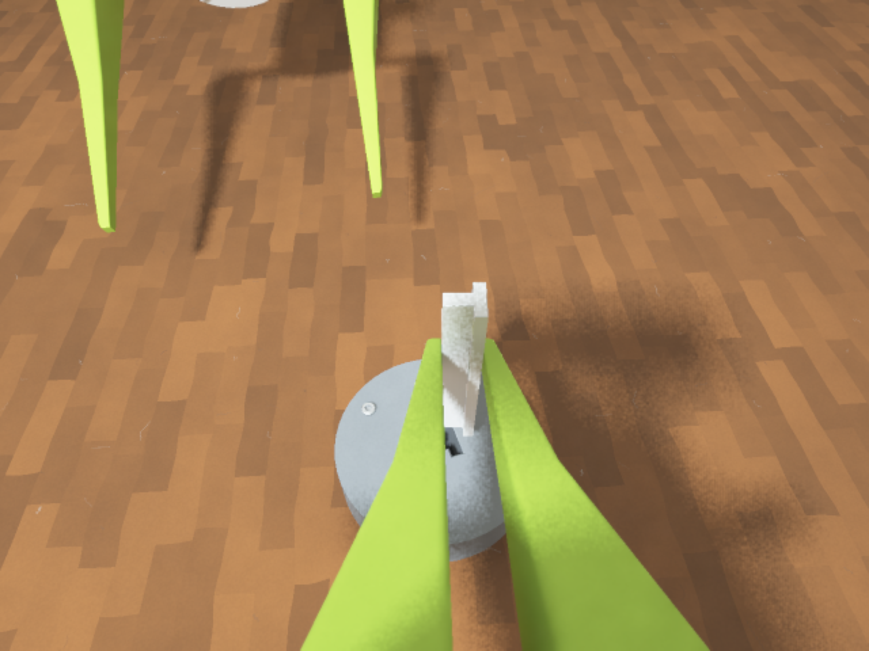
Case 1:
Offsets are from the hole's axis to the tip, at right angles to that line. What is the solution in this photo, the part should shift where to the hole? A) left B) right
A
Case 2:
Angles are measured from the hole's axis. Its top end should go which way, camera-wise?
Away from the camera.
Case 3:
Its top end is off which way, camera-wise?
Toward the camera.
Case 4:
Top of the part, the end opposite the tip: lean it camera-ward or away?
Away
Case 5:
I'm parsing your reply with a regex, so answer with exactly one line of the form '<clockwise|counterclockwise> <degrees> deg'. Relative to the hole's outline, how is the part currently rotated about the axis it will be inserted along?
clockwise 19 deg
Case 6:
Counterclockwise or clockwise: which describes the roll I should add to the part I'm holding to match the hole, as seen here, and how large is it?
Counterclockwise, 19°.
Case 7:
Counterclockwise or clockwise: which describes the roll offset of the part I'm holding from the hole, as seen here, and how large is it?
Clockwise, 19°.
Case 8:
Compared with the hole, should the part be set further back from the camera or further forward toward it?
Further forward
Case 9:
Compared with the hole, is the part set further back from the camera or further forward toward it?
Further back
